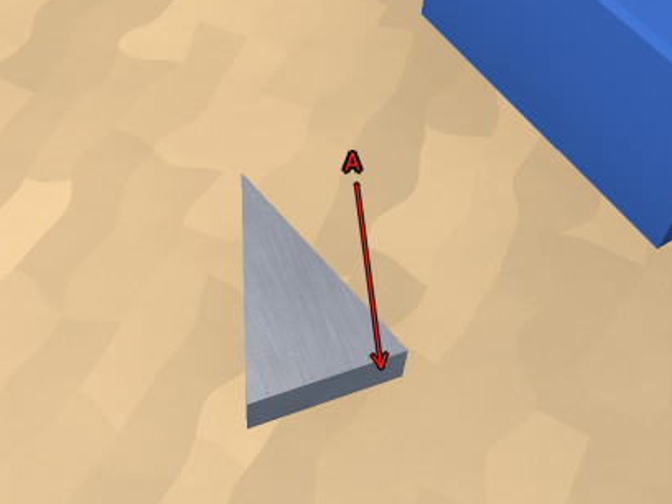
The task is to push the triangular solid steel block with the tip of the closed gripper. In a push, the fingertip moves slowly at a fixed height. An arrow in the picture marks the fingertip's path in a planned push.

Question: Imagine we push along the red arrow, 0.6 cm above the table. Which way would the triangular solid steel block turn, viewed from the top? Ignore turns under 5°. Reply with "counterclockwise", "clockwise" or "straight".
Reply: clockwise
